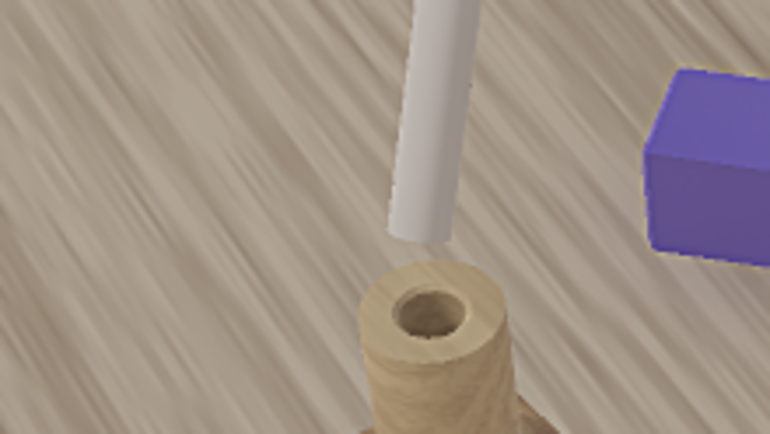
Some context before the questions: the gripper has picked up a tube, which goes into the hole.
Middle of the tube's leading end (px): (419, 233)
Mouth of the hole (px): (431, 310)
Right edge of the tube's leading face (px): (451, 237)
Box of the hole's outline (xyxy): [397, 287, 465, 334]
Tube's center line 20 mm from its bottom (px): (442, 52)
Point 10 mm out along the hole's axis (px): (422, 244)
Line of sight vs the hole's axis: 46 degrees
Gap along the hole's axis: 16 mm
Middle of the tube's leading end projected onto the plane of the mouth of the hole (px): (434, 337)
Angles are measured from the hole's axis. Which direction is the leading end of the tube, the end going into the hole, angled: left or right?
left
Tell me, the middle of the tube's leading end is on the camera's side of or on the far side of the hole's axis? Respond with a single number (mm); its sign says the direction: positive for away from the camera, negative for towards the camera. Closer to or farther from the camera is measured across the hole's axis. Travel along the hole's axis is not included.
-4
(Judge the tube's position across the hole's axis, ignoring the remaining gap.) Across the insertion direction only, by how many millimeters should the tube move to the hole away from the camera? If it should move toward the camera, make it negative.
+4 mm
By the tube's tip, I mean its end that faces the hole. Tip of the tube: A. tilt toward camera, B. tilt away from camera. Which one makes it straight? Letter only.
B
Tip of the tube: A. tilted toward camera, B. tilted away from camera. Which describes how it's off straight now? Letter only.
A
